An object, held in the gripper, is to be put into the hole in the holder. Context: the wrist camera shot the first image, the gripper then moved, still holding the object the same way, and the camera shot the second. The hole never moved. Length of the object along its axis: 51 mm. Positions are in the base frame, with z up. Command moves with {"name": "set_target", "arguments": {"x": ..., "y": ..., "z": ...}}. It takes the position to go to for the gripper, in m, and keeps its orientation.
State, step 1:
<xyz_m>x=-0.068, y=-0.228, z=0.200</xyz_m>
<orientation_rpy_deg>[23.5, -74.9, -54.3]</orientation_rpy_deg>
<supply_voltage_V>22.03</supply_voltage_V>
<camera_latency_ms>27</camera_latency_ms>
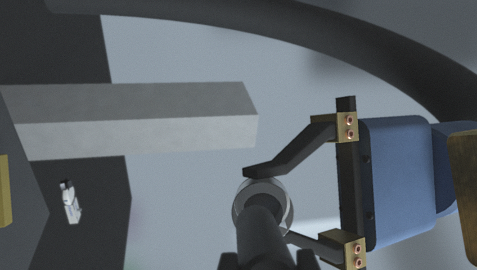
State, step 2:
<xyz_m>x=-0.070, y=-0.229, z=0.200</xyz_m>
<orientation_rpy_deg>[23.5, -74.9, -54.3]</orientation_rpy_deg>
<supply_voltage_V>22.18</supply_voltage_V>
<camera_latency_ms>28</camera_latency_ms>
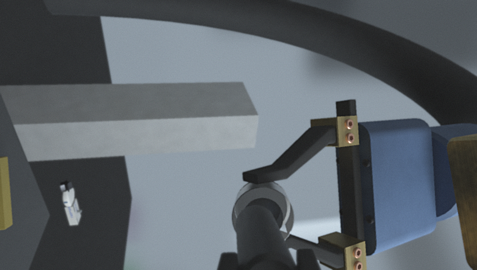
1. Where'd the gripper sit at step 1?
x=-0.068, y=-0.228, z=0.200
